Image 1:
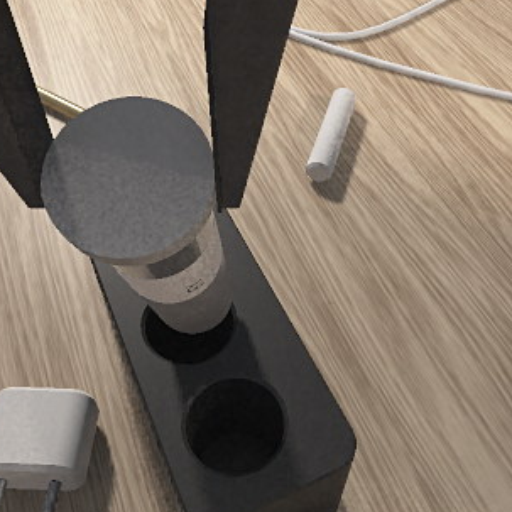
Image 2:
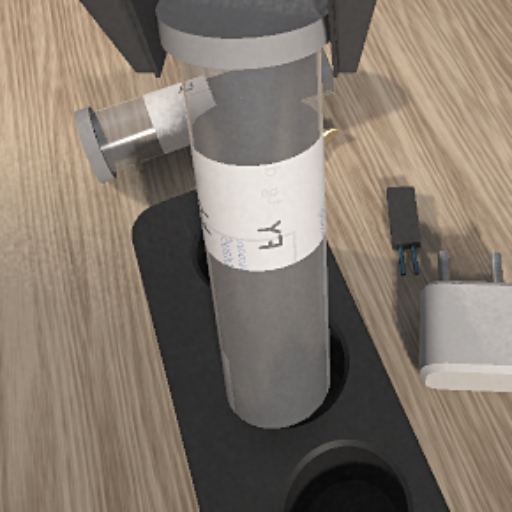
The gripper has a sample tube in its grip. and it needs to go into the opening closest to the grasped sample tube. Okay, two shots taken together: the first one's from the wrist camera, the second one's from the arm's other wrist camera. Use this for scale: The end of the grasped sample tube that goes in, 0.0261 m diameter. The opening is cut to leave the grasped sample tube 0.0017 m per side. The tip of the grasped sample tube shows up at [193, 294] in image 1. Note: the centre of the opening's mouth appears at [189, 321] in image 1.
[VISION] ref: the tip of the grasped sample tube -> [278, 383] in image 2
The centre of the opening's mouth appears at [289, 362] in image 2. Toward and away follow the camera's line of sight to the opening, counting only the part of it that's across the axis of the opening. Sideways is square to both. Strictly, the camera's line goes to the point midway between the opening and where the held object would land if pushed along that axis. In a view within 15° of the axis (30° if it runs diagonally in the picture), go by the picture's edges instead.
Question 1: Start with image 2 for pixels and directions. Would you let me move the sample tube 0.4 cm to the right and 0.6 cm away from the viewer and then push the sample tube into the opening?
Not yet. Tilt the sample tube's top 9° to the left and 19° toward the viewer, pivoting on its leading end. Then make that move, and guide it straight in.
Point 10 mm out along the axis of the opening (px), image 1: [186, 305]
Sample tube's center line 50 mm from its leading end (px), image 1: [171, 254]
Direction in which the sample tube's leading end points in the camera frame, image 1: [0.02, 0.32, 0.95]
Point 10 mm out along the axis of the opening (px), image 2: [285, 349]
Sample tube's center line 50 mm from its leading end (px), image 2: [266, 231]
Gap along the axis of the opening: 0.6 cm
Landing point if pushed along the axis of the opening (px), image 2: [281, 389]
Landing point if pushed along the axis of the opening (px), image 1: [195, 303]
